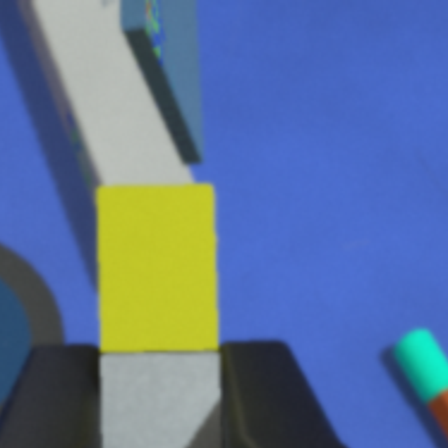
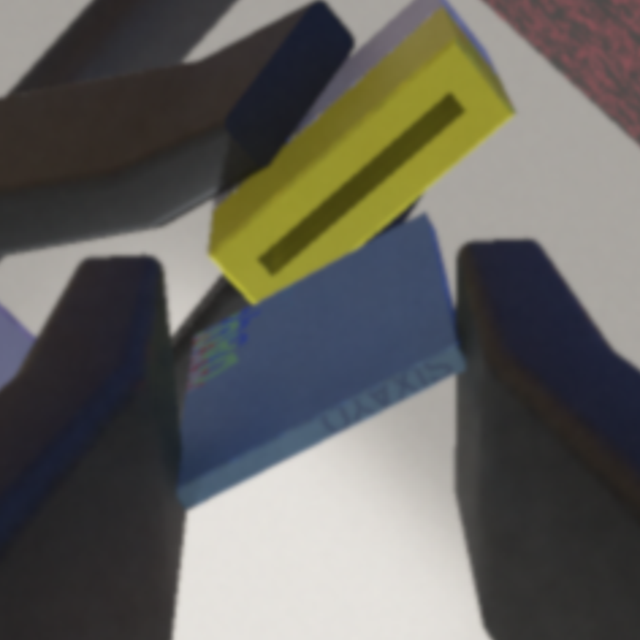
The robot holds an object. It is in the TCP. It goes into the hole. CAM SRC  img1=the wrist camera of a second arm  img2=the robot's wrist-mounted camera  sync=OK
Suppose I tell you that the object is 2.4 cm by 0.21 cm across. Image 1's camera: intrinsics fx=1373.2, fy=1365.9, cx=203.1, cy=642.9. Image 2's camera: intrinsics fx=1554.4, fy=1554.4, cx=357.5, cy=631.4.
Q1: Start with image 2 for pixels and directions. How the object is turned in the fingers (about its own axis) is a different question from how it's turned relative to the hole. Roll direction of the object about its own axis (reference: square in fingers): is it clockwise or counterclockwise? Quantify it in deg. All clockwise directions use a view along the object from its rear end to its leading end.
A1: 26.7° counterclockwise

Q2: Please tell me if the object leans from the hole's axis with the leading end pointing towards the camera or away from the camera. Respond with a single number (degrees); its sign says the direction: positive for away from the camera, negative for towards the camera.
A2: 1.1

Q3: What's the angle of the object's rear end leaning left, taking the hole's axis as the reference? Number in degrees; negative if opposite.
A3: 0.4

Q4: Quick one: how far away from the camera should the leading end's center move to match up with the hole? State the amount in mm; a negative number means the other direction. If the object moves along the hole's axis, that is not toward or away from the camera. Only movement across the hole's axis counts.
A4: -5.0

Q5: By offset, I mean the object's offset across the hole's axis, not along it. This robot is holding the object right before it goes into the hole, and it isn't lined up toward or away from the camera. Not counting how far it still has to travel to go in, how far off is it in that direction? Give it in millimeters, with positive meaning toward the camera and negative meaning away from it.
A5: -5.0 mm

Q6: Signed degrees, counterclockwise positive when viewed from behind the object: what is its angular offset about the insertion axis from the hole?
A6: -12.1

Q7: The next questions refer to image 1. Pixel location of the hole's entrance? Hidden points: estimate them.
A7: (157, 258)

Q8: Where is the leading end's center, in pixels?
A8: (166, 103)

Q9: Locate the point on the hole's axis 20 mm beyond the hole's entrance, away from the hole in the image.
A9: (151, 50)

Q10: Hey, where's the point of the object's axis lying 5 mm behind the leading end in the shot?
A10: (164, 49)

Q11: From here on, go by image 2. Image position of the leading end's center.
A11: (313, 283)

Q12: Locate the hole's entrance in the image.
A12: (358, 186)

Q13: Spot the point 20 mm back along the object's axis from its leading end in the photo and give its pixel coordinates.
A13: (315, 368)

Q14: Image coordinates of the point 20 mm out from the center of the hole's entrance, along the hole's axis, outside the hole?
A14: (368, 259)

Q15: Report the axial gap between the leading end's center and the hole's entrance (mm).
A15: 11.1

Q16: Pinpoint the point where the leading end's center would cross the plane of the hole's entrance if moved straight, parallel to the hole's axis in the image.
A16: (311, 243)

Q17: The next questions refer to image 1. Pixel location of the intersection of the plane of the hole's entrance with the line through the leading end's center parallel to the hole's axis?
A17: (169, 226)
